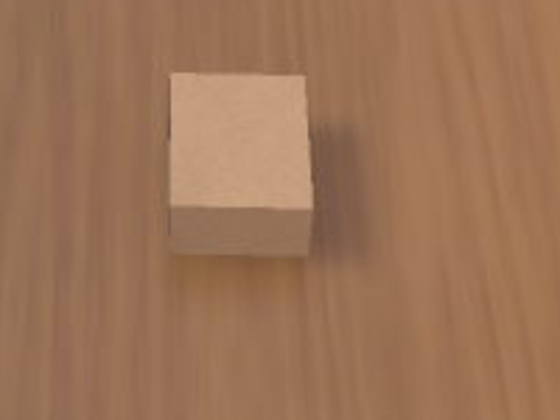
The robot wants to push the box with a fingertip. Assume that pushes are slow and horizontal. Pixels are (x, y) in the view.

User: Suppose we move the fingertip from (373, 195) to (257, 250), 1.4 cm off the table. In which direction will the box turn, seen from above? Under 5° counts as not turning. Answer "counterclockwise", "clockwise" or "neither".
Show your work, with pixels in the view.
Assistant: In the view, it goes mostly left.
The center of mass is at (237, 163). Projected to the push's height, it's at (238, 159).
The push's line passes below the center of mass.
Pushing left, below the center of mass, turns it clockwise.
Answer: clockwise
